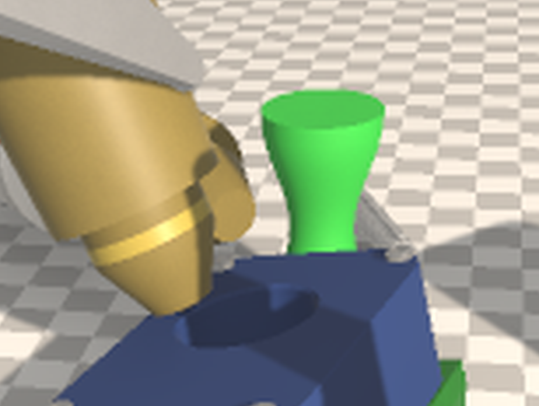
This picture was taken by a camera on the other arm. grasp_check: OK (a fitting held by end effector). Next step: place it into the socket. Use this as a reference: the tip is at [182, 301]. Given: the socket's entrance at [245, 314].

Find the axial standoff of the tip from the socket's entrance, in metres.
0.0033 m
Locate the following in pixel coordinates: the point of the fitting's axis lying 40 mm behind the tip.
[97, 117]
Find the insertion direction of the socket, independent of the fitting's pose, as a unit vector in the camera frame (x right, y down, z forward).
[0.26, 0.90, 0.35]
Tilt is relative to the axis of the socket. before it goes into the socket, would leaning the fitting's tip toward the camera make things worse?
yes
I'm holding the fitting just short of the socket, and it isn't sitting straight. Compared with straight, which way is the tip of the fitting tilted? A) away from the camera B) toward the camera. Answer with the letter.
B
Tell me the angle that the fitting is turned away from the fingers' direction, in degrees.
50 degrees
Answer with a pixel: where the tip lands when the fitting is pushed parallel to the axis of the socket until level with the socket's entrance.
[186, 316]
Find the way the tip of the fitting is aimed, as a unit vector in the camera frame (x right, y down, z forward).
[0.42, 0.88, 0.23]
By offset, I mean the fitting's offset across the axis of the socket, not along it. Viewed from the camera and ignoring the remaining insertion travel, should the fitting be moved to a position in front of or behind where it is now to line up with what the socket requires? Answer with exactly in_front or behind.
in_front
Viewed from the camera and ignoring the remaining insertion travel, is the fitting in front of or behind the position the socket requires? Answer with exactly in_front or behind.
behind
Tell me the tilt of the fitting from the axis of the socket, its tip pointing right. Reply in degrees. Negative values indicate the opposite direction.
10
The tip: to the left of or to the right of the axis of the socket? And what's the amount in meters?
Left, 0.0114 m
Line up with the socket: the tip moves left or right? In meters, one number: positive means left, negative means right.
-0.0114
